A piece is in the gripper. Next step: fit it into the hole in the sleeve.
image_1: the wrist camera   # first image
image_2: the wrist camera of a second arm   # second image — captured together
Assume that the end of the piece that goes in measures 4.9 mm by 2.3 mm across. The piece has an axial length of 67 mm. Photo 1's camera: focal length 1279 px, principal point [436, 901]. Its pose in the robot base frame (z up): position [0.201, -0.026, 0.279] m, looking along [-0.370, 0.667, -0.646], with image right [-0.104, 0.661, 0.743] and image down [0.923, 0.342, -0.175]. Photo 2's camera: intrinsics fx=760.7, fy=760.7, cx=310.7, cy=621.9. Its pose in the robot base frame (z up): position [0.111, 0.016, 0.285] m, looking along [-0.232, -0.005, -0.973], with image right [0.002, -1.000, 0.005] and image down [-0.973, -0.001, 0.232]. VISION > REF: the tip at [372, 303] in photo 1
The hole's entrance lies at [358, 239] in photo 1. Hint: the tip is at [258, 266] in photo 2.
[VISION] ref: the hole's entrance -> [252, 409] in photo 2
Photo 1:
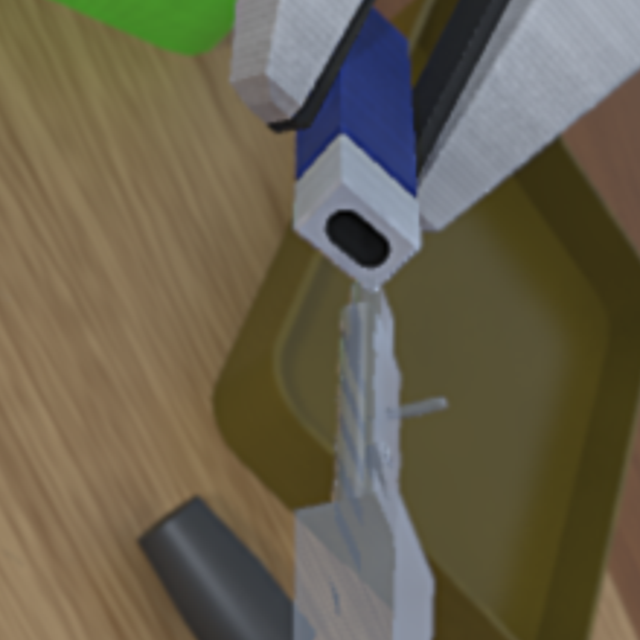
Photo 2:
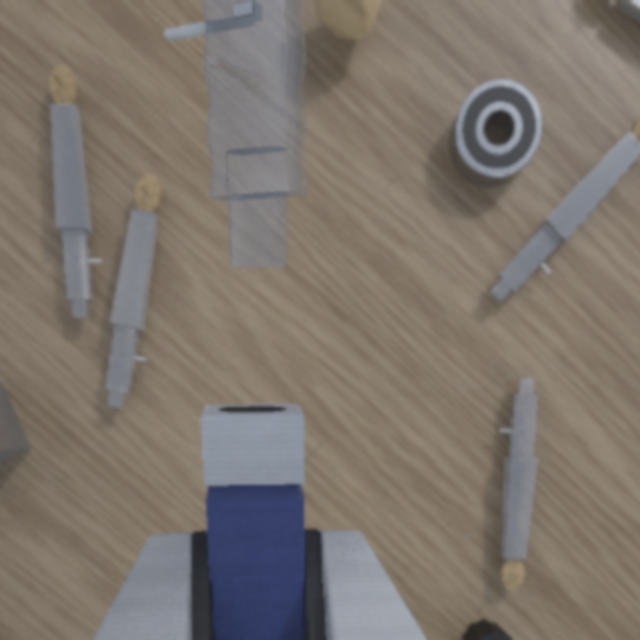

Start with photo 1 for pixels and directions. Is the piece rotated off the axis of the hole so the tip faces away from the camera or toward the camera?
toward
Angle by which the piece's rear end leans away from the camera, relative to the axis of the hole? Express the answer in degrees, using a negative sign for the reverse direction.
2
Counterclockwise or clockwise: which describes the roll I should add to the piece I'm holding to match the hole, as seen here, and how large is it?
Counterclockwise, 30°.
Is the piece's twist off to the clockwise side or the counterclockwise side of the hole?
clockwise
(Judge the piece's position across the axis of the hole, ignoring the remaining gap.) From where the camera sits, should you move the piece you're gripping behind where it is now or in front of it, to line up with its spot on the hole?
Behind
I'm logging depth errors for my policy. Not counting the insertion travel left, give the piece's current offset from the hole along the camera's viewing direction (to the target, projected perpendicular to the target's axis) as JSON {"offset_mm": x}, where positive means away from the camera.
{"offset_mm": -2.2}
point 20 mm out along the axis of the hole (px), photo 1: [361, 406]
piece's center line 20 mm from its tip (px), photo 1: [367, 500]
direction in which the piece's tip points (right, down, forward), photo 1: [-0.01, -0.89, 0.46]
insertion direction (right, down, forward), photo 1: [-0.04, -0.87, 0.49]
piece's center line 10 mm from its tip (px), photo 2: [255, 117]
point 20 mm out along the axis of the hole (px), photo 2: [245, 141]
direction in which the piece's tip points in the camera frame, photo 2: [0.00, 0.93, 0.37]
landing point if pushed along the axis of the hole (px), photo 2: [262, 413]
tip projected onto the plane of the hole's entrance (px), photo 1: [369, 213]
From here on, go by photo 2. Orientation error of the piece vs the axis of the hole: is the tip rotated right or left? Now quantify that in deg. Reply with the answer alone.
0°
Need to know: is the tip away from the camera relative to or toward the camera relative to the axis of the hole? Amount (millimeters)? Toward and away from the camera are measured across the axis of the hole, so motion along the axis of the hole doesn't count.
2.3 mm toward
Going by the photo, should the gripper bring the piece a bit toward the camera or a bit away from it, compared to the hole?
A bit away from the camera, 2.3 mm.
